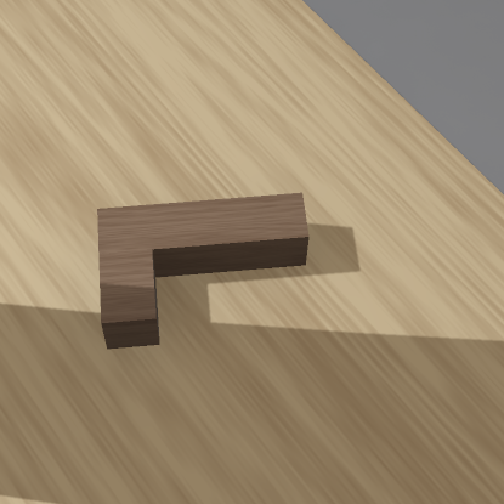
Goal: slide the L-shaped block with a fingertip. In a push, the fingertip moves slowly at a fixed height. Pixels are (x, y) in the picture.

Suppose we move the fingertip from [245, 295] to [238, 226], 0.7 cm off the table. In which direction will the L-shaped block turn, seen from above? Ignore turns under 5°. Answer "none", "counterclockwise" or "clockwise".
counterclockwise
